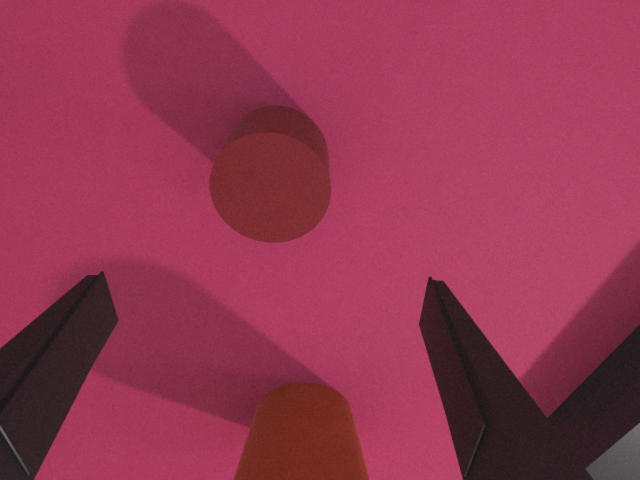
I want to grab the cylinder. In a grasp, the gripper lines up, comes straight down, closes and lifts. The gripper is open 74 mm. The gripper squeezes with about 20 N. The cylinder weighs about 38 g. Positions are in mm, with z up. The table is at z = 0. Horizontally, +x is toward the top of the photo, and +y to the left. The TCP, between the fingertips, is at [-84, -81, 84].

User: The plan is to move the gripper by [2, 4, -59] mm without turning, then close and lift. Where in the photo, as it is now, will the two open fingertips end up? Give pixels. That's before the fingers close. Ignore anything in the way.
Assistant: [166, 183] and [375, 187]

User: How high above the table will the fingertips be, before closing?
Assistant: 25 mm

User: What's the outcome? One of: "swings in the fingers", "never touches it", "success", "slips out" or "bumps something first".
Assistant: success

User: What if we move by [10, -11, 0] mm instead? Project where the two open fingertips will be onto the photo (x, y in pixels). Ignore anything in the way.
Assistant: [149, 261] and [477, 267]

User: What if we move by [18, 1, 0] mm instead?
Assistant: [86, 231] and [429, 237]

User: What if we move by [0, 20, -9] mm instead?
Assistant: [48, 275] and [340, 279]

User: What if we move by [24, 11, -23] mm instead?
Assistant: [82, 166] and [374, 172]
